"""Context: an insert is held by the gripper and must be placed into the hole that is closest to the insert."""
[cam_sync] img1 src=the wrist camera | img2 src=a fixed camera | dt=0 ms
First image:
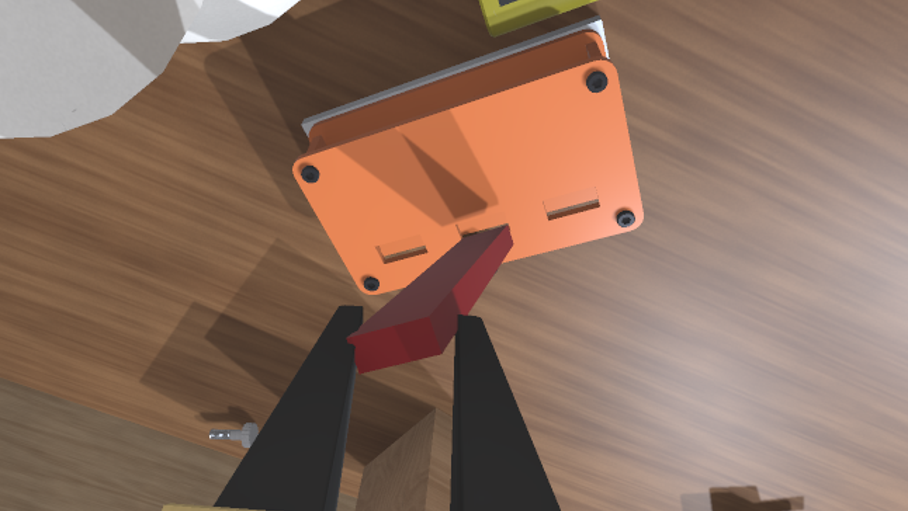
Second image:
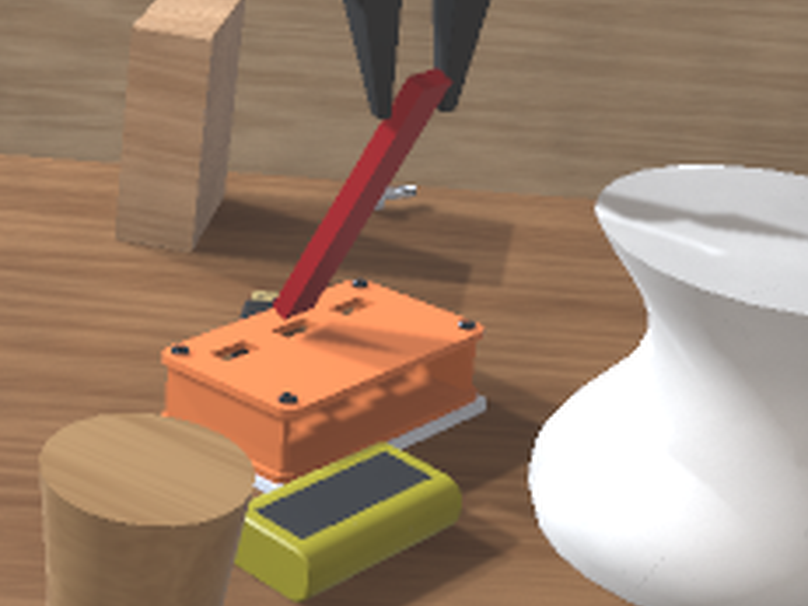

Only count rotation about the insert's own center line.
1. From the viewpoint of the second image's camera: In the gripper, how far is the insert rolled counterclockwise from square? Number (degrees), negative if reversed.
24
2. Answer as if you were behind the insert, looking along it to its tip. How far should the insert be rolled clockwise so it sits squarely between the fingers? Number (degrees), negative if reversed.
24
